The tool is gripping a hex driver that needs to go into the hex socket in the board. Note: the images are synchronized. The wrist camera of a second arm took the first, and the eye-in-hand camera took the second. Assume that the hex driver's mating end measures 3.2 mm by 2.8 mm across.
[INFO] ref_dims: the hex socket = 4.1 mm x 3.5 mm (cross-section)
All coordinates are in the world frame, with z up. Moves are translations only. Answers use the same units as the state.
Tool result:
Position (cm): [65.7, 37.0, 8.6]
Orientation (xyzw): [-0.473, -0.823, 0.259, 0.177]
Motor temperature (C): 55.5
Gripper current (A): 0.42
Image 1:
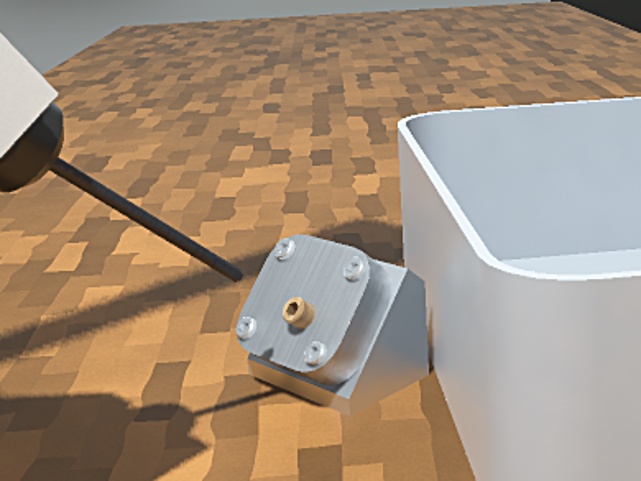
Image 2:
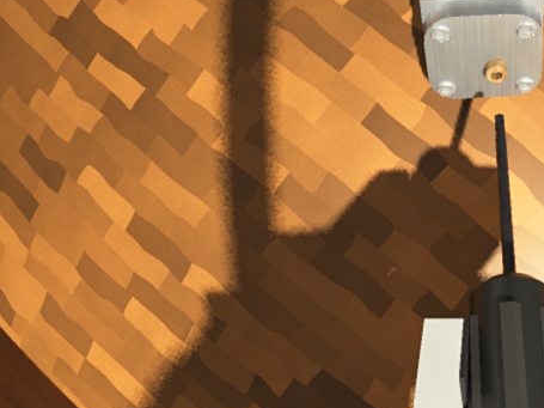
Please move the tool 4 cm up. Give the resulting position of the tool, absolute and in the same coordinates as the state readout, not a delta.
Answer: [65.7, 37.0, 12.6]
